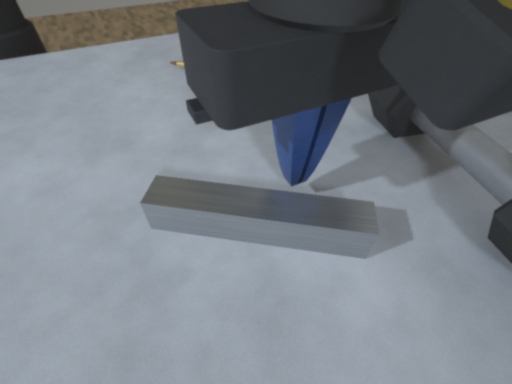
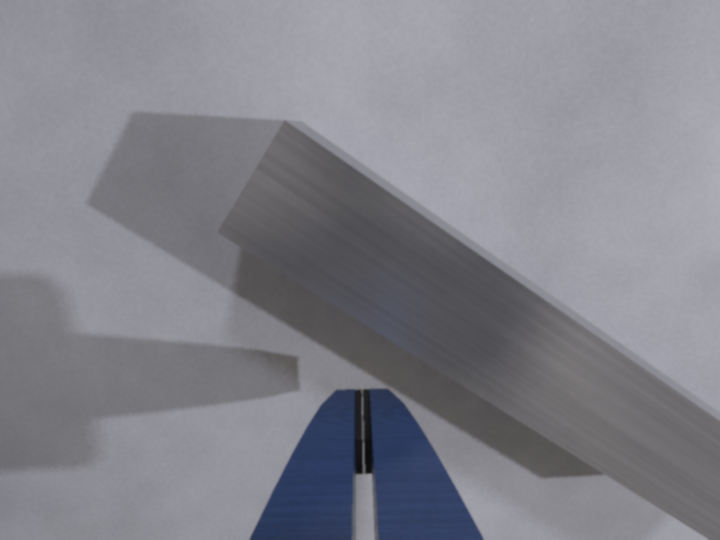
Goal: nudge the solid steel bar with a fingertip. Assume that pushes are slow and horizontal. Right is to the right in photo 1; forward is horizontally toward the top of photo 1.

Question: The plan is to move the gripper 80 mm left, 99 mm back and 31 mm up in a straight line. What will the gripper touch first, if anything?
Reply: The solid steel bar
